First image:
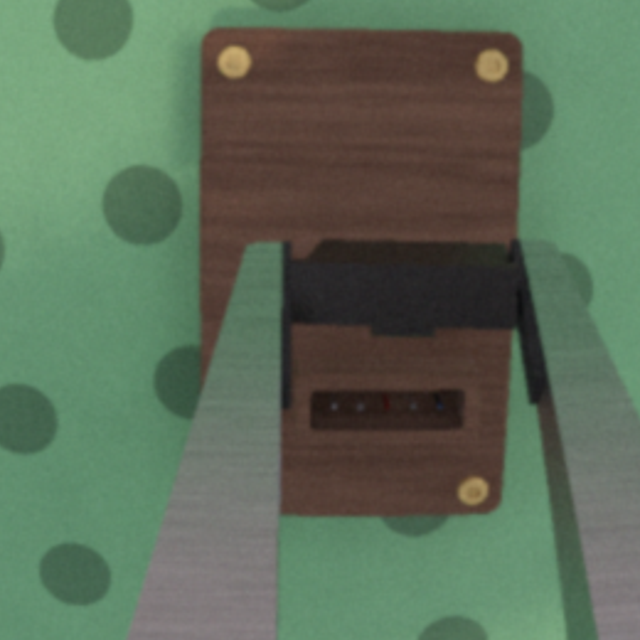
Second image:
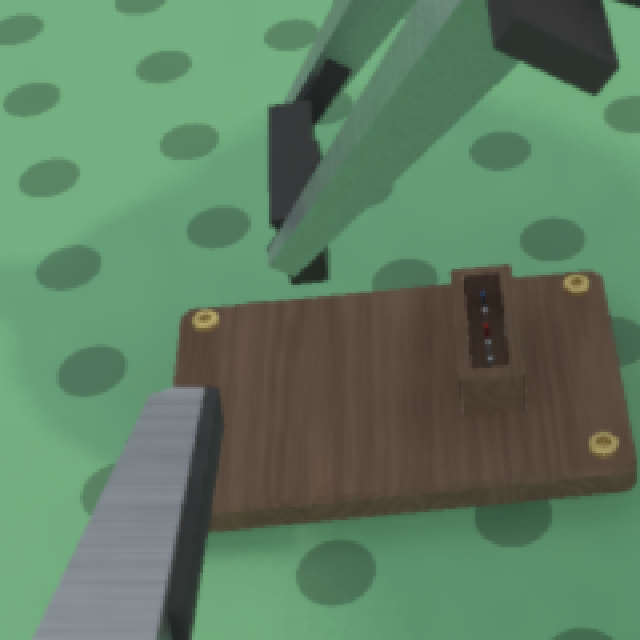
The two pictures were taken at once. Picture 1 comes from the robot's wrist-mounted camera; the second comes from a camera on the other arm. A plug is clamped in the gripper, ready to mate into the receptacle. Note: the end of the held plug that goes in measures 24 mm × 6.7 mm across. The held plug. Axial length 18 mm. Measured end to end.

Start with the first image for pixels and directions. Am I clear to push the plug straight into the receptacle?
No. Swing the plug's back end 8° right and 5° farther from the camera, pivoting on its leading end. Move the plug 9.3 mm left and 27.4 mm farther from the camera. Then push it straight in.
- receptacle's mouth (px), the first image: (388,410)
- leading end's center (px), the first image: (412,266)
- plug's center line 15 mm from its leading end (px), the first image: (405,290)
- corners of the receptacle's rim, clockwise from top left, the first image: (310,389), (465,389), (463,429), (310,430)
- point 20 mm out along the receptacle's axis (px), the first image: (399,459)
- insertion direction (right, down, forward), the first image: [0.00, -0.06, 1.00]
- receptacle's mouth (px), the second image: (485,319)
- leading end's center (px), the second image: (308,229)
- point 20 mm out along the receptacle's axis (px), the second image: (478,237)
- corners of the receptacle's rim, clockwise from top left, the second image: (462,275), (499,272), (510,365), (471,369)
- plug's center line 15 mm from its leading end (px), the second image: (293,172)
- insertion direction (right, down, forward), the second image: [0.07, 0.77, 0.63]
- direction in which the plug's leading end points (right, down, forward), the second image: [0.09, 0.66, 0.75]
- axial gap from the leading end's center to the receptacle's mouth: 25.3 mm
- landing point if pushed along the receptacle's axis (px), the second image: (327,333)
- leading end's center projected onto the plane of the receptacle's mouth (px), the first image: (395,229)
